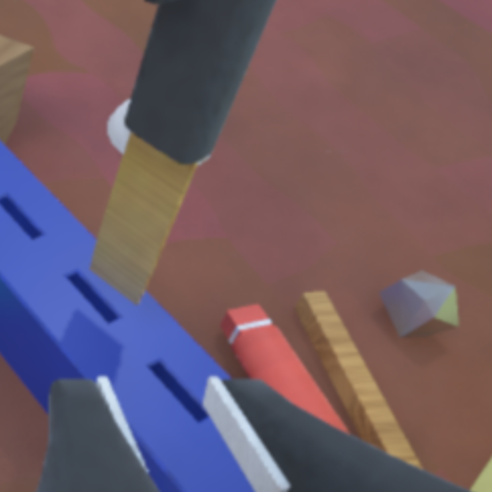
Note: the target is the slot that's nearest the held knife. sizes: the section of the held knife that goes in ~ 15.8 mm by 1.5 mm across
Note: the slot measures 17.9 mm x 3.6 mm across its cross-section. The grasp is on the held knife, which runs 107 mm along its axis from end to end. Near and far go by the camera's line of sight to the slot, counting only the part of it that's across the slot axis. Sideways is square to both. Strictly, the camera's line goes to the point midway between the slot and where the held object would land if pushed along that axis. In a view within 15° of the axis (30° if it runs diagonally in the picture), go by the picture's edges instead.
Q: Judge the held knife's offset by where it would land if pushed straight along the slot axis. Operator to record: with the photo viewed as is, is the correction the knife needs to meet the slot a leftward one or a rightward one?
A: Leftward

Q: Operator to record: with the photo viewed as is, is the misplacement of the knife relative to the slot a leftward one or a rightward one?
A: Rightward

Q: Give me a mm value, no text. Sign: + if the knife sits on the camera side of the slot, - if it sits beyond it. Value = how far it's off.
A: 3.2

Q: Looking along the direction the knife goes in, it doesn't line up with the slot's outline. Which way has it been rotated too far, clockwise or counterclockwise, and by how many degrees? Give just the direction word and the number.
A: counterclockwise 11

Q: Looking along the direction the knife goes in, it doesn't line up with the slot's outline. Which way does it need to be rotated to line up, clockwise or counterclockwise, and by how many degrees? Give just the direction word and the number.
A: clockwise 11

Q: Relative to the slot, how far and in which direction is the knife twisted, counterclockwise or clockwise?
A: It's twisted 11° counterclockwise.
